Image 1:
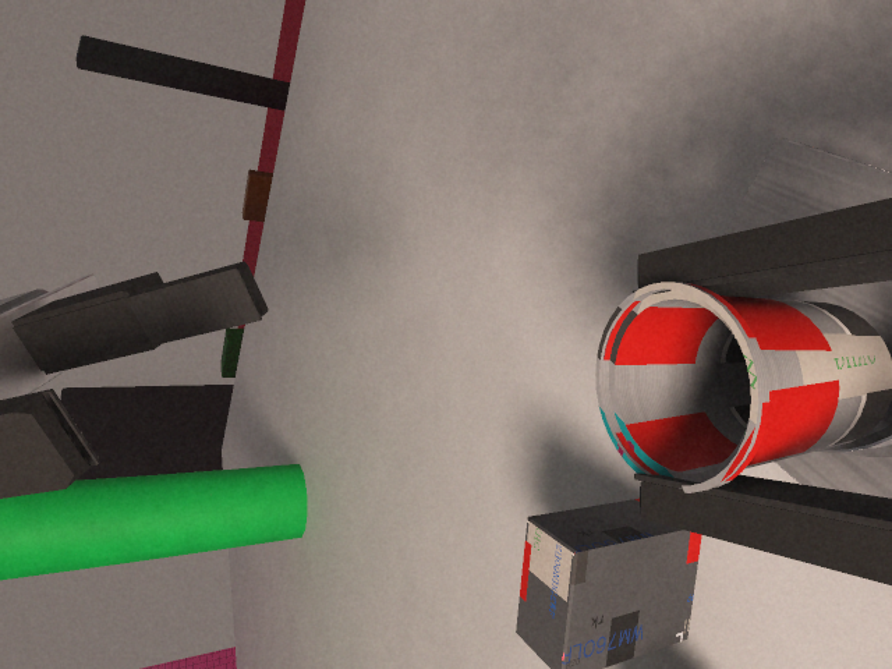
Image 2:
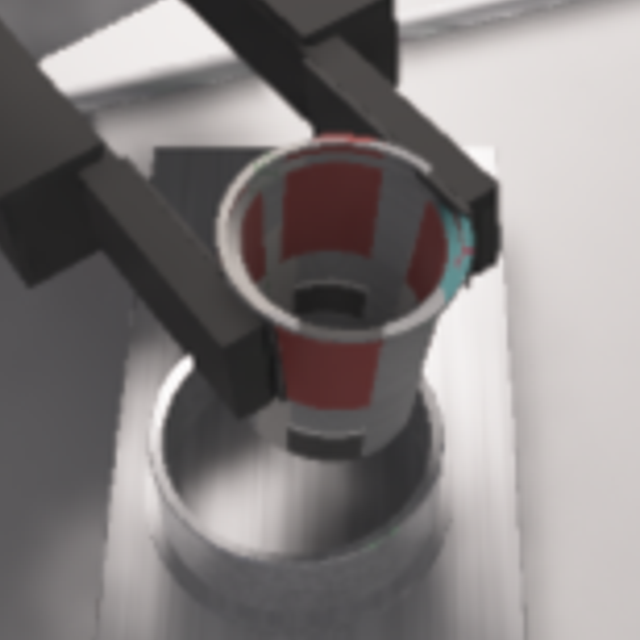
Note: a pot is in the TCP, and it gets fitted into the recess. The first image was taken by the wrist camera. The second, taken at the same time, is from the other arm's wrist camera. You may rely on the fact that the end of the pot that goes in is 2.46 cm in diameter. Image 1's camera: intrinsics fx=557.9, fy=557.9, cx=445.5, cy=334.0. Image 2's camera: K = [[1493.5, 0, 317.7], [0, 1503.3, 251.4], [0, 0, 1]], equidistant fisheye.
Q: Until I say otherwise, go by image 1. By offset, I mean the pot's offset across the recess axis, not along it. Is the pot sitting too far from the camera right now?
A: No
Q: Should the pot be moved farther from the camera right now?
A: Yes
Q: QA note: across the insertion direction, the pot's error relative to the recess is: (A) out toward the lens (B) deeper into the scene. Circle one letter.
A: A
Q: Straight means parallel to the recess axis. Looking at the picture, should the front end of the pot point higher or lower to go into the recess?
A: lower
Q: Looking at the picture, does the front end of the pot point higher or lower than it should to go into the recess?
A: higher
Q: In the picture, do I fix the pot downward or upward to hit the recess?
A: Fix it upward in the picture.
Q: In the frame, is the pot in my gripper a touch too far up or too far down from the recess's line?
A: down
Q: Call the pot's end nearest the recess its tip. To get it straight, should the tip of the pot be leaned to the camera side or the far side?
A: Lean it 4.1° to the far side.
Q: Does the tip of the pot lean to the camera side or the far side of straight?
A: It leans to the camera side, by 4.1°.
